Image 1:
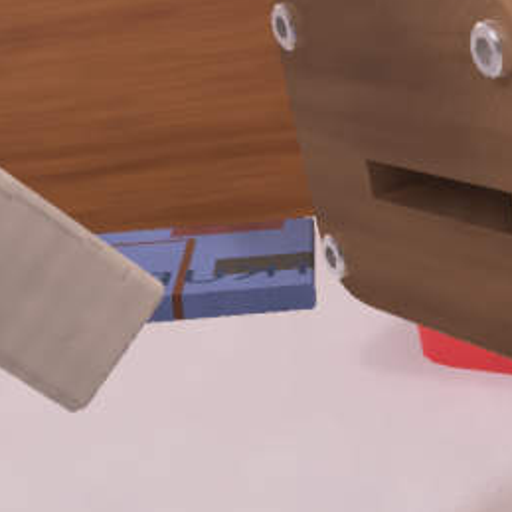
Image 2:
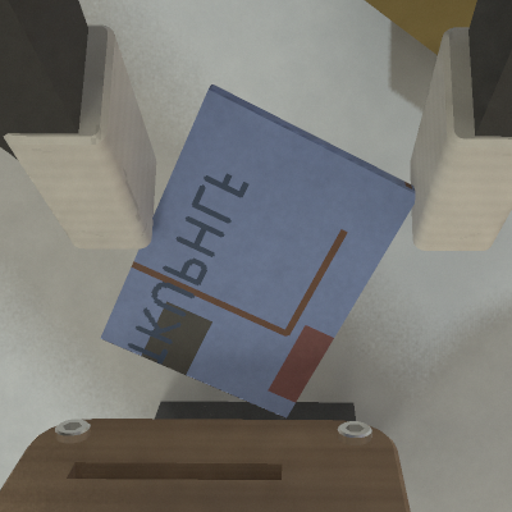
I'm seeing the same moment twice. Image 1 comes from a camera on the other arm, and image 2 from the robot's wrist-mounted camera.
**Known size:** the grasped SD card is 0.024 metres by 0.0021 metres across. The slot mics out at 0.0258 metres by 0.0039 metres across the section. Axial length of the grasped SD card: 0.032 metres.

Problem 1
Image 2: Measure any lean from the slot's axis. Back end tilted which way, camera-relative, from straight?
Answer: Toward the camera.
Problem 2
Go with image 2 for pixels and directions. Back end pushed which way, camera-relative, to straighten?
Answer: Away from the camera.
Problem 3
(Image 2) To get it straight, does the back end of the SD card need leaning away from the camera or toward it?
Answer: Away from the camera
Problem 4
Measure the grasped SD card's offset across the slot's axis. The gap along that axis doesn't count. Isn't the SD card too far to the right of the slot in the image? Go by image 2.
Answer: Yes
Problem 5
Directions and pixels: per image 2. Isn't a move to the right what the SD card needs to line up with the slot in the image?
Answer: No
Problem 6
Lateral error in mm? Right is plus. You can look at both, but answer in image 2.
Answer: 3 mm
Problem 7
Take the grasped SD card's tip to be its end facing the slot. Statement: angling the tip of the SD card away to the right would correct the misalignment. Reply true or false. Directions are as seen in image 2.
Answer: true
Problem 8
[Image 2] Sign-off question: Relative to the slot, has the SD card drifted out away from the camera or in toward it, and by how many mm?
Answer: Out away from the camera, 2 mm
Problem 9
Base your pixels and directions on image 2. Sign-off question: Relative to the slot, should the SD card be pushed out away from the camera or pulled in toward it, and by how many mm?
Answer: In toward the camera, 2 mm
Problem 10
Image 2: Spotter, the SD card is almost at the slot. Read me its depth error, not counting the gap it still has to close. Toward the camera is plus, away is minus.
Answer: -2 mm
